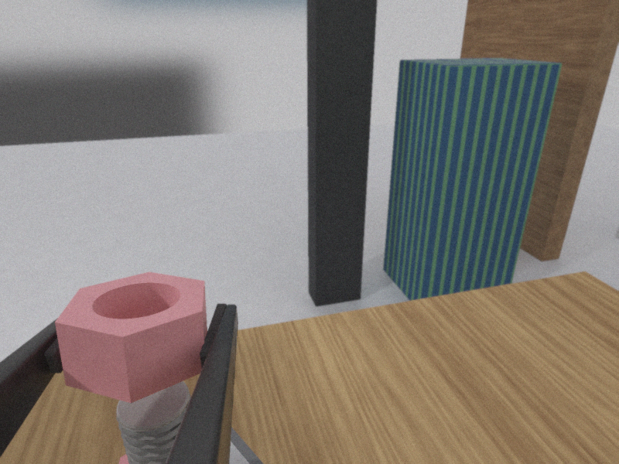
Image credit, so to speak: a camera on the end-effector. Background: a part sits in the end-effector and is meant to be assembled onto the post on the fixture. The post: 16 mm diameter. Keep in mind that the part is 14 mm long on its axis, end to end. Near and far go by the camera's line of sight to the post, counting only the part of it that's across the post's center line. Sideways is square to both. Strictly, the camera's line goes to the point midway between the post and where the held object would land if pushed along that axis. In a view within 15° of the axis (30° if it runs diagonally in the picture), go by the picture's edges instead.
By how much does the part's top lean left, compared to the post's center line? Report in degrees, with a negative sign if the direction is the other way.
-5
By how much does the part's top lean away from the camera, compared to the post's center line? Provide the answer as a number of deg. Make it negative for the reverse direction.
7
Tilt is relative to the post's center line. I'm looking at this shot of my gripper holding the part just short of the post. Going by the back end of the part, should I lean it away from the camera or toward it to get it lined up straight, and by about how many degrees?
Toward the camera, 7°
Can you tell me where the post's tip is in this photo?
(153, 399)
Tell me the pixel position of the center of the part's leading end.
(144, 358)
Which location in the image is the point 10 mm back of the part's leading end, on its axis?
(139, 315)
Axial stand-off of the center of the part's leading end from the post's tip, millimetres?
12 mm
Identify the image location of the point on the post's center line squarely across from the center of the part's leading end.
(144, 357)
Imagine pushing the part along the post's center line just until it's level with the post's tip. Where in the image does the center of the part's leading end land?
(153, 399)
